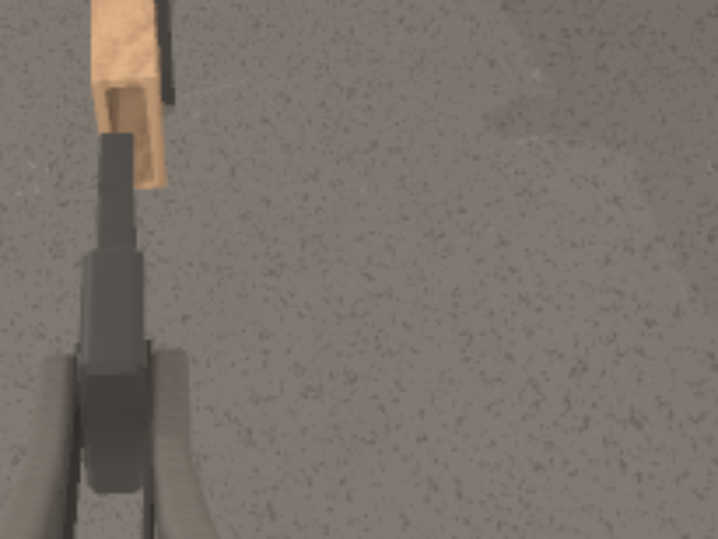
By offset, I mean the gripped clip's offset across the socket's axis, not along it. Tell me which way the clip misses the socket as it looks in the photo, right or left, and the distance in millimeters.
Left, 2.0 millimeters
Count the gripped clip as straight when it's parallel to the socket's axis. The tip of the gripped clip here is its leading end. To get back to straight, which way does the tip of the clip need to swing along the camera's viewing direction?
Toward the camera
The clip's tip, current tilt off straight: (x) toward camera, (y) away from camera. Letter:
y
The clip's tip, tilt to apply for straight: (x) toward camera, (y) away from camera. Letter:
x
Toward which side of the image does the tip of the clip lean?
Right
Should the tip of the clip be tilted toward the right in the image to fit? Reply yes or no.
no
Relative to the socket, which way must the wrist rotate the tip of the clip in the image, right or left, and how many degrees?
Left, 1.9 degrees
